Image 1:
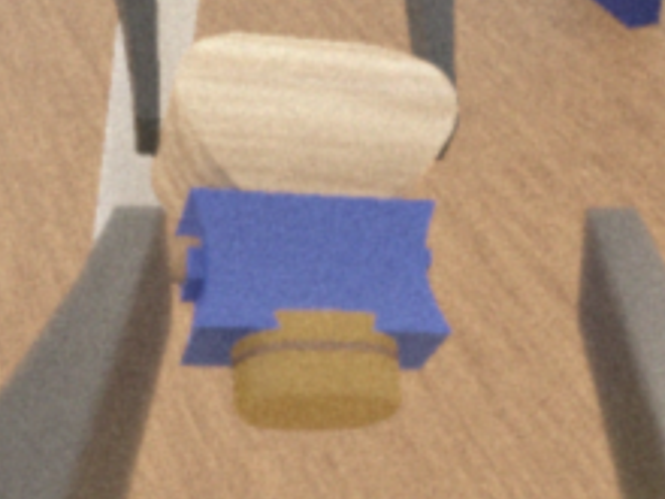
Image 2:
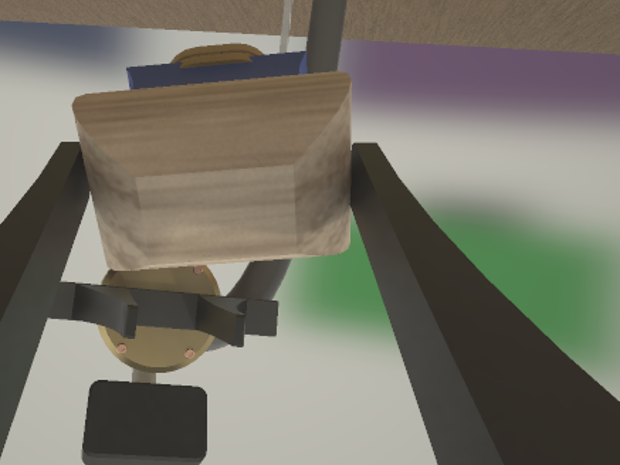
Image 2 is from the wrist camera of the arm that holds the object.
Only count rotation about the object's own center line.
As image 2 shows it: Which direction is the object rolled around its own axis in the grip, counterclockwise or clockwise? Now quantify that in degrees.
counterclockwise, 5.5°
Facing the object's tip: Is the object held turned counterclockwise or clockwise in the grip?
clockwise
